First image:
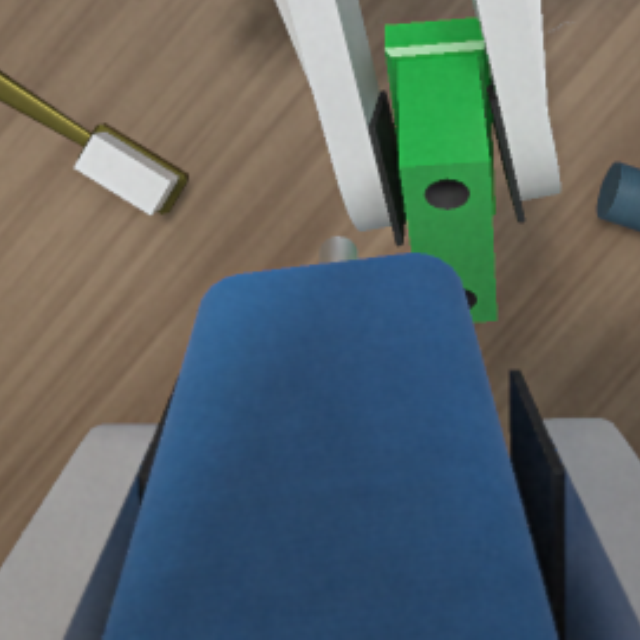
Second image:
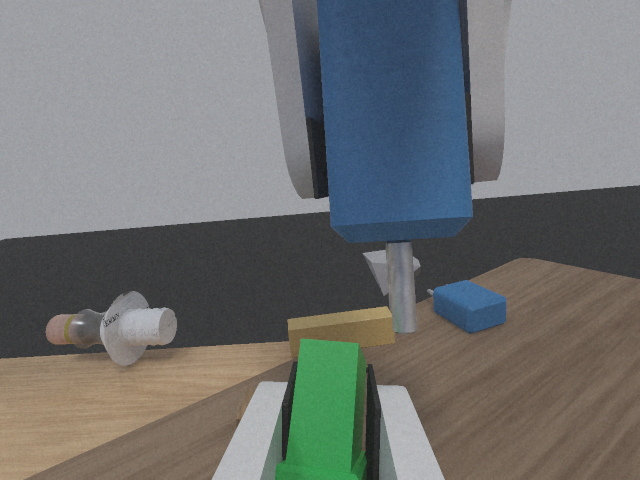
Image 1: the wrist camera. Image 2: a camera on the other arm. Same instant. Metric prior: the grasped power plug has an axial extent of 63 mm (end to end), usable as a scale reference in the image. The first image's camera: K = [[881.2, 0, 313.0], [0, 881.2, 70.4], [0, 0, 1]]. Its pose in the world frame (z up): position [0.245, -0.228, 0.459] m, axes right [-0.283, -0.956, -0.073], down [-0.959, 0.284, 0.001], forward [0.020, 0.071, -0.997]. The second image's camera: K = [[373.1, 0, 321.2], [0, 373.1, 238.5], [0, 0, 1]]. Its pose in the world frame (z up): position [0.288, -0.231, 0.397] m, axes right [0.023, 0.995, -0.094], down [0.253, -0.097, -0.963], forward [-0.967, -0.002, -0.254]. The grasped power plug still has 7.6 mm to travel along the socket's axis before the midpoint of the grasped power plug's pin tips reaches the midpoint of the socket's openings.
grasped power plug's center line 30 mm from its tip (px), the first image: (354, 533)
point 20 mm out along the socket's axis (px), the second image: (346, 257)
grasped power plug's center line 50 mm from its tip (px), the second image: (386, 80)

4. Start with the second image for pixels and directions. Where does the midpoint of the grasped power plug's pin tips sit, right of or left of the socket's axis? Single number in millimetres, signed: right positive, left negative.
12.2

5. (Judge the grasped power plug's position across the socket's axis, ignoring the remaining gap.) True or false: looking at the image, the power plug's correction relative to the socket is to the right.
False
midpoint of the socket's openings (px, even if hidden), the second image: (339, 352)
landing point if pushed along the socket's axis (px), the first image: (352, 273)

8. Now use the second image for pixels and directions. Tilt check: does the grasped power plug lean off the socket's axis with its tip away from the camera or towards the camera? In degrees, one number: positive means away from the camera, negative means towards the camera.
23.5

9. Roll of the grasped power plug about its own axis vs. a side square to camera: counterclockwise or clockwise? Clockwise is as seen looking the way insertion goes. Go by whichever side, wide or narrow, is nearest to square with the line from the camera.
counterclockwise

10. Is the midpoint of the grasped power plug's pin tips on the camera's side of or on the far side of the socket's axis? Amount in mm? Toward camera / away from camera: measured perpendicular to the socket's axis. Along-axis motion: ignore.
far side, 2.8 mm

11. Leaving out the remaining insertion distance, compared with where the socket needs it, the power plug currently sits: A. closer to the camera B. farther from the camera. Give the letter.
B
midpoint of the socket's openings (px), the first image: (452, 250)
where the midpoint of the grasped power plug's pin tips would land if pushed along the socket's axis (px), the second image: (401, 359)
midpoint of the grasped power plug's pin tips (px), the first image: (350, 328)
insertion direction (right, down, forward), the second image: [-0.10, 0.91, -0.39]

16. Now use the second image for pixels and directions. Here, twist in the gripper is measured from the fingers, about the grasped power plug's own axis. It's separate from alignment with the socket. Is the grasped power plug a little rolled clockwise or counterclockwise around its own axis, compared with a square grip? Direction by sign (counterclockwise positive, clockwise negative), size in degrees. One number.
6.6
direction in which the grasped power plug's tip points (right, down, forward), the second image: [0.06, 1.00, -0.02]
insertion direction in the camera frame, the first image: [0.07, -0.64, 0.77]
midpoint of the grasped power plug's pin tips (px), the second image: (401, 321)

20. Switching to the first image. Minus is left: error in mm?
-11.7 mm

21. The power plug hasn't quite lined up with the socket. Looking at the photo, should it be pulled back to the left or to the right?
It should be pulled back to the right.

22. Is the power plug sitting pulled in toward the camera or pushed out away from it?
Pushed out away from the camera, 4.4 mm.
